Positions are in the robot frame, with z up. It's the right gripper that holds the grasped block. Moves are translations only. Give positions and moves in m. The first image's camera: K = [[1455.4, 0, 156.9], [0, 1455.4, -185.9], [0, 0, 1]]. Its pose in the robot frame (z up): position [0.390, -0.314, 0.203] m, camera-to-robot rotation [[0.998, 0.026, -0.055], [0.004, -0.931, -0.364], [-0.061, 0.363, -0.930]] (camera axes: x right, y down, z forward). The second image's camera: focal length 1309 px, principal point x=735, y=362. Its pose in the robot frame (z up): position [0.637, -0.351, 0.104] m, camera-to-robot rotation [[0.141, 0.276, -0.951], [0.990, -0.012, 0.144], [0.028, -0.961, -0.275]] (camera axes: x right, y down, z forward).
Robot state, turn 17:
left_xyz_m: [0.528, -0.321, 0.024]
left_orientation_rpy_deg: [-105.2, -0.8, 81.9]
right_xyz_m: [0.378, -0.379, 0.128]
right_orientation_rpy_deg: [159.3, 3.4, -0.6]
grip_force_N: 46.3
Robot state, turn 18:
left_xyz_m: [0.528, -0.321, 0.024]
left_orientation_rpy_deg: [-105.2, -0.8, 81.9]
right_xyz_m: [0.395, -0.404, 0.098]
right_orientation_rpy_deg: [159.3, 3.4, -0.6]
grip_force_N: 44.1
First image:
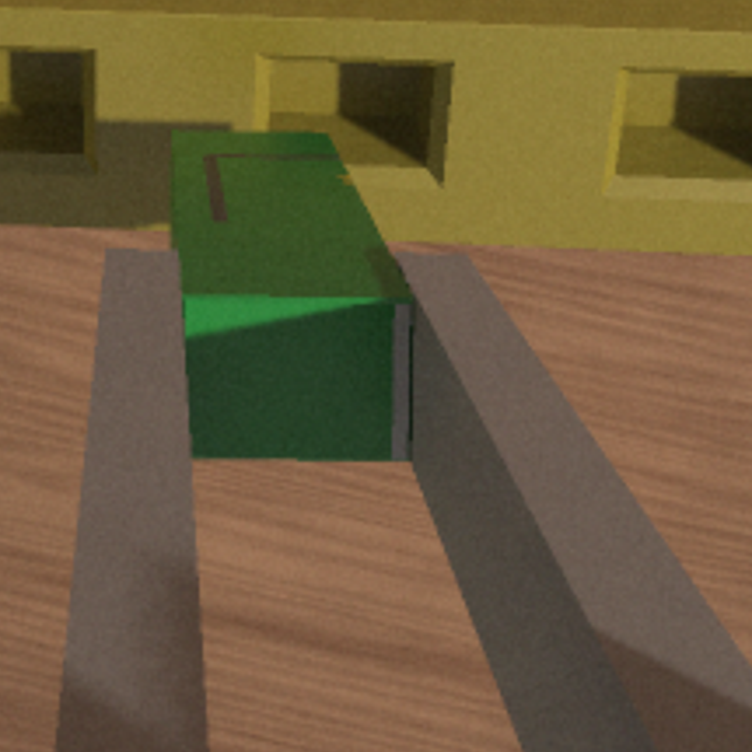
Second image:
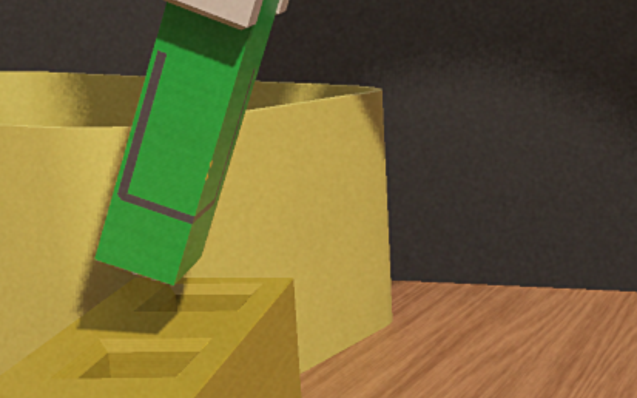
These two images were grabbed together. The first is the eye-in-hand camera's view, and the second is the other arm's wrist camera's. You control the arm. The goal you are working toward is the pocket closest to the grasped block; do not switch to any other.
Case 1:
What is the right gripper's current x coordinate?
0.395
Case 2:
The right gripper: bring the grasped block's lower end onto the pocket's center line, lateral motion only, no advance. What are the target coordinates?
[0.408, -0.404, 0.098]
